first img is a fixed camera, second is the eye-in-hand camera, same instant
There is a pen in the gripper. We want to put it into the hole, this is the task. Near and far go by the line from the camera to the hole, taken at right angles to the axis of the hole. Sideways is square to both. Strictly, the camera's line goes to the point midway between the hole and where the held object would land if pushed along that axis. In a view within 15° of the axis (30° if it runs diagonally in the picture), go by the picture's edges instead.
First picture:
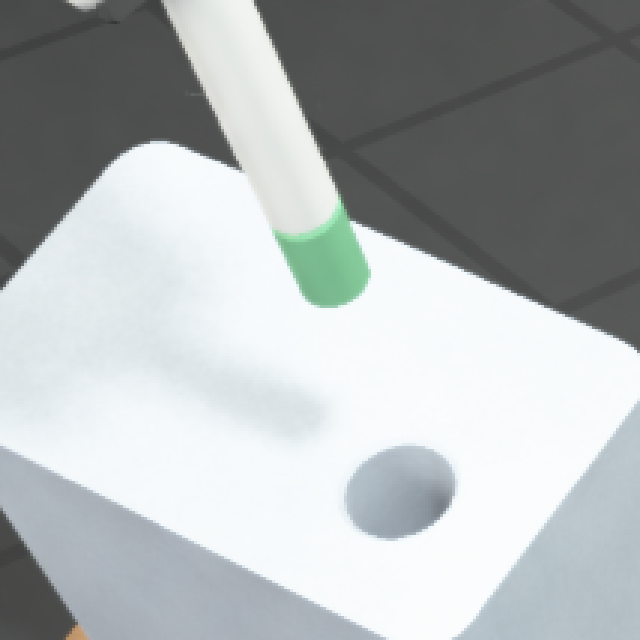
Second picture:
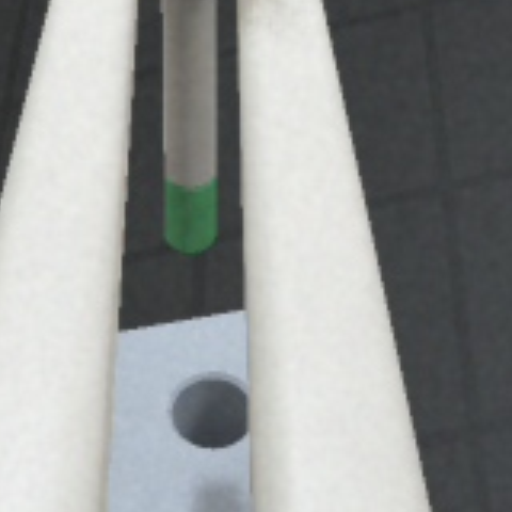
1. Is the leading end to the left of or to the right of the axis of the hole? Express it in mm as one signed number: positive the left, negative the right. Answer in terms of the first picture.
-3.0
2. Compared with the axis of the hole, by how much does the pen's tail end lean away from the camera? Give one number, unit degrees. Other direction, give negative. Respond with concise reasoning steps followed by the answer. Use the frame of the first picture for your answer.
Leading end at (337, 285)
30 mm back along its center line: (244, 79)
If it were straight, that would be at (244, 79)
The difference has a component of 0.0 px nearer to the camera
At about 8.17 px/mm, that's 0.0 / 8.17 = 0.0 mm
Its tail end leans asin(0.0 / 30) = 0° that way
Answer: 0
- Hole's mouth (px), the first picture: (398, 487)
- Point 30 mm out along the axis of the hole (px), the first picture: (317, 316)
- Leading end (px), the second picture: (190, 238)
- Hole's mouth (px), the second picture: (212, 409)
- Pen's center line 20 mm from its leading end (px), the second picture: (189, 123)
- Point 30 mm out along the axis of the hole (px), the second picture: (212, 250)
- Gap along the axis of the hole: 31.9 mm
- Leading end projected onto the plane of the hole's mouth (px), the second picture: (191, 408)
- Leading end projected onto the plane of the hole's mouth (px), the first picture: (421, 469)
